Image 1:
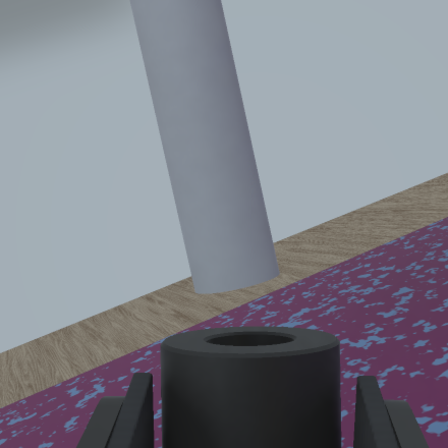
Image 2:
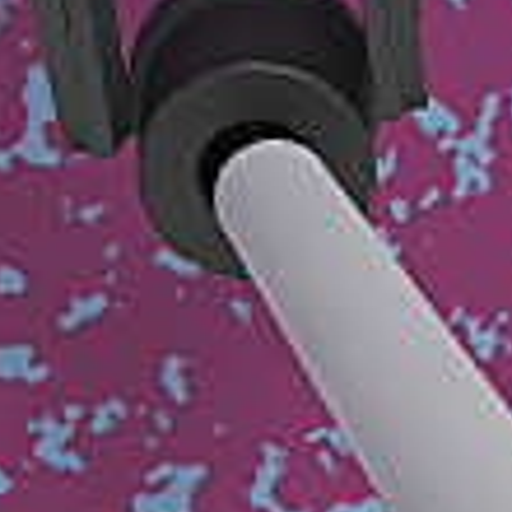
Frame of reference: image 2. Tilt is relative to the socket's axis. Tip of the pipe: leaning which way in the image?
Left
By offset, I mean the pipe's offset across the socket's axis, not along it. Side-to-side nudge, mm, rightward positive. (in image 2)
-1.3 mm
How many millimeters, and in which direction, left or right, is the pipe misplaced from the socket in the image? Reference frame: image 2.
1.3 mm, right
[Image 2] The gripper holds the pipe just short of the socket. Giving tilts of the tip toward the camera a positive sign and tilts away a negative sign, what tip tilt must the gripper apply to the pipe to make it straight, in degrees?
+6.0°
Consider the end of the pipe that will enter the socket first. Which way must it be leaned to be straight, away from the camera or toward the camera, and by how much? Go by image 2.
Toward the camera, 6.0°
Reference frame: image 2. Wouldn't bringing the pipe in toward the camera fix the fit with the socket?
No
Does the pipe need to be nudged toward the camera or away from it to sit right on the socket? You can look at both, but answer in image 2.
Away from it
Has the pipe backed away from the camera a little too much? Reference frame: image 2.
No
